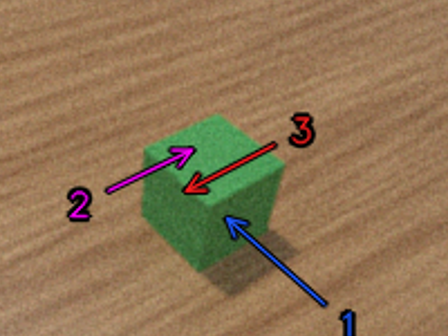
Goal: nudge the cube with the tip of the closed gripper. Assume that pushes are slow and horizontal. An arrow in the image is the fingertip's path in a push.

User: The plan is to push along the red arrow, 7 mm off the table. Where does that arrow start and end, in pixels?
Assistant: From (274, 145) to (186, 190)

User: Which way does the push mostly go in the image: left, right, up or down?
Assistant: left

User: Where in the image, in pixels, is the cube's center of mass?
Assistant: (208, 192)

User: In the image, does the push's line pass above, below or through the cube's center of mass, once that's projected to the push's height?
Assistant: Above it

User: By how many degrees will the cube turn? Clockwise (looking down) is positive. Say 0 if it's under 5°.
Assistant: -33
